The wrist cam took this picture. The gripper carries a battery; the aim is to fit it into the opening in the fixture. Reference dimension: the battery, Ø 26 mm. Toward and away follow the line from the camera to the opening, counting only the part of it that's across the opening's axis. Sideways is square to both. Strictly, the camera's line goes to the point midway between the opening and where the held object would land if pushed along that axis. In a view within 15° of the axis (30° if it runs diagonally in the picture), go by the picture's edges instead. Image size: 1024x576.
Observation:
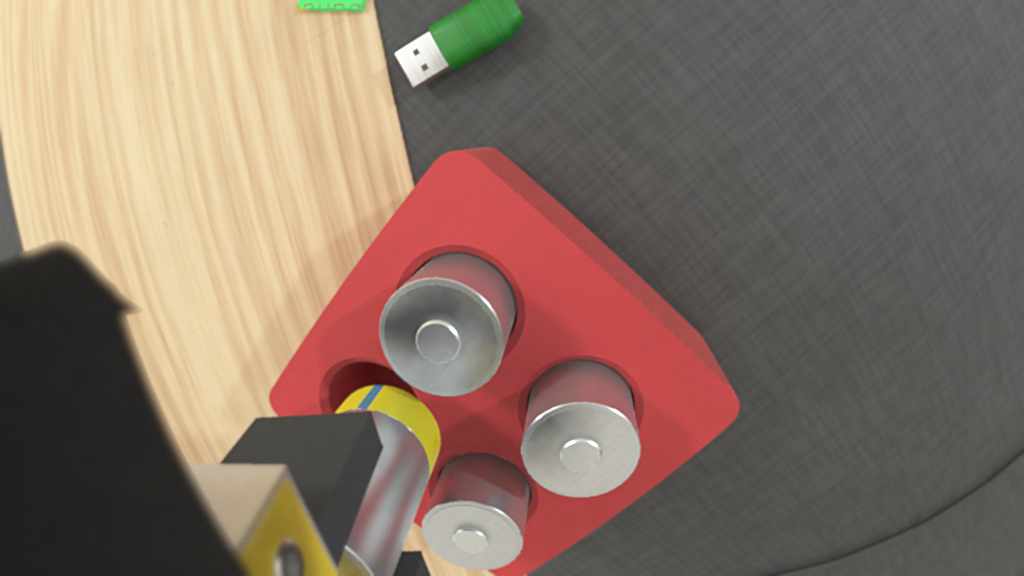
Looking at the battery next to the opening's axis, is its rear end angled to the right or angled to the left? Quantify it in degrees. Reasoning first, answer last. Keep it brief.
Tip at [388, 433]
10 mm back along its center line: [375, 454]
If it were straight, that would be at [374, 457]
The difference has a component of 0.1 px to the right
At about 4.47 px/mm, that's 0.1 / 4.47 = 0.0 mm
Its rear end leans asin(0.0 / 10) = 0° that way
=> 0 degrees
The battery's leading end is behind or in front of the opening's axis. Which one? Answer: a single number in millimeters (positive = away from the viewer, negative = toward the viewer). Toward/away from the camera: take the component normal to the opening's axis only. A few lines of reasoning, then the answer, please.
Tip at [388, 433], opening at [370, 410]
Gap along the axis ≈ 11.7 mm
Pushed straight in, it lands at [403, 408]
Its miss has a component of 19.2 px toward the viewer
Scale that way ≈ 2.93 px/mm
Offset = 19.2 / 2.93 = 6.6 mm
=> -6.6
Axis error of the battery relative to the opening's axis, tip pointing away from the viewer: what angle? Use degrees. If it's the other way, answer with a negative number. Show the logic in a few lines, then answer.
Tip at [388, 433]
10 mm back along its center line: [375, 454]
If it were straight, that would be at [374, 457]
The difference has a component of 2.7 px toward the viewer
At about 3.16 px/mm, that's 2.7 / 3.16 = 0.9 mm
Its rear end leans asin(0.9 / 10) = 5° that way, so its tip points away from the viewer
=> 5
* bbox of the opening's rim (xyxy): [325, 364, 419, 451]
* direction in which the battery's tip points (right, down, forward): [0.05, -0.23, 0.97]
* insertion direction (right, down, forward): [0.10, -0.29, 0.95]
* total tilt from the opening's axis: 5 degrees
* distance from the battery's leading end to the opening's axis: 9.5 mm
